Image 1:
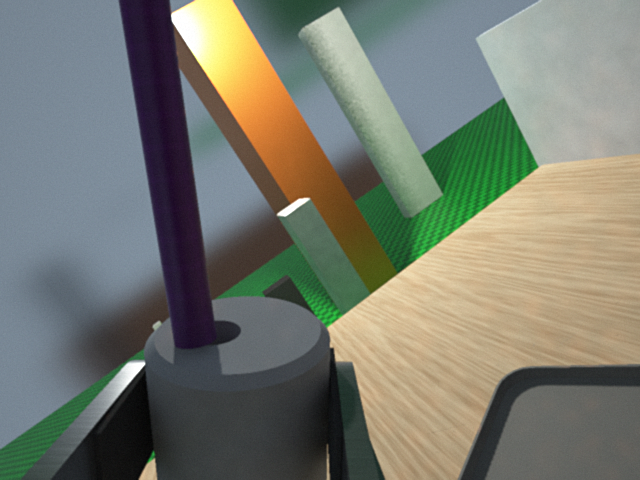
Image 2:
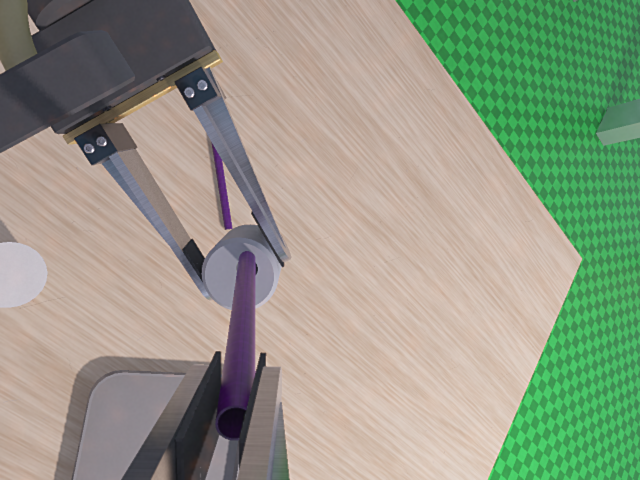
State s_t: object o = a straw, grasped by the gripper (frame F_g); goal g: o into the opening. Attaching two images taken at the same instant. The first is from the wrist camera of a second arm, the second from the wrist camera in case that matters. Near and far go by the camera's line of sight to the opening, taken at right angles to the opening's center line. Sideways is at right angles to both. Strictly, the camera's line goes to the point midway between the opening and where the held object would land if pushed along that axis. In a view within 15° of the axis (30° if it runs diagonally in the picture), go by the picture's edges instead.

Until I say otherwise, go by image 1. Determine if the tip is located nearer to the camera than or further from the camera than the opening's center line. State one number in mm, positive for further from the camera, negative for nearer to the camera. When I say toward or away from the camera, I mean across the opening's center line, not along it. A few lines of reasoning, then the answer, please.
Image 1: tip at (195, 339), opening at (214, 332)
Image 2: tip at (247, 259), opening at (246, 268)
Let g be the gap along the axis, d the offset away from image 1's camera, and s the offset to the right in image 1
s ≈ -4.4 mm
In image 1 it looks -1.3 mm out along the axis: 0.89 g + 0.46 d + 0.01 s = -1.3
In image 2 it looks -2.4 mm across the axis (right is positive): 0.94 d - 0.34 s = -2.4
Solving: g = 0.7 mm, d = -4.1 mm
Answer: -4.1
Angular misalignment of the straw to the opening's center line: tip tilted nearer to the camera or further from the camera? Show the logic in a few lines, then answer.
If it were straight, the straw would be seen about 62° from end-on
It's seen about 67° from end-on
Its back end leans 67 - 62 = 5° further from the camera, so its tip points nearer to the camera
Answer: Nearer
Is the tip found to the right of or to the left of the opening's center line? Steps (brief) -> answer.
Tip at (195, 339), opening at (214, 332)
Gap along the axis ≈ 0.7 mm
Pushed straight in, it lands at (195, 342)
Its miss has a component of 19.1 px to the left
Scale that way ≈ 4.33 px/mm
Offset = 19.1 / 4.33 = 4.4 mm
Answer: Left
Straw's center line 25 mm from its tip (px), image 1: (179, 235)
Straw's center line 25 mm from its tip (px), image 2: (246, 271)
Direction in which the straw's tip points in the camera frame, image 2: [-0.14, -0.22, 0.97]
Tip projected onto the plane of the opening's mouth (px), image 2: (247, 258)
